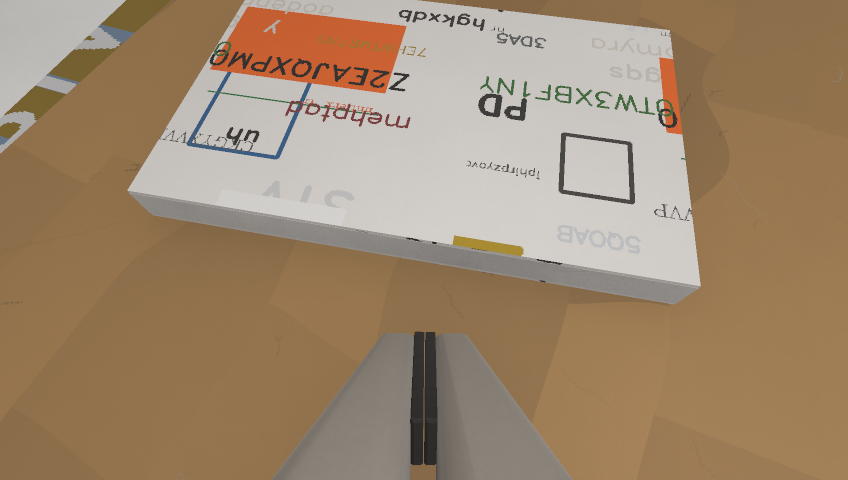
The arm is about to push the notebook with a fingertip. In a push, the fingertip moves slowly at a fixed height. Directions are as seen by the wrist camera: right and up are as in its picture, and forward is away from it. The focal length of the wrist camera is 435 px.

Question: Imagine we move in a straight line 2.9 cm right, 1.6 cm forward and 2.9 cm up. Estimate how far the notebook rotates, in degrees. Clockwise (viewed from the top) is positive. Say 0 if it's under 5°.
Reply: -14
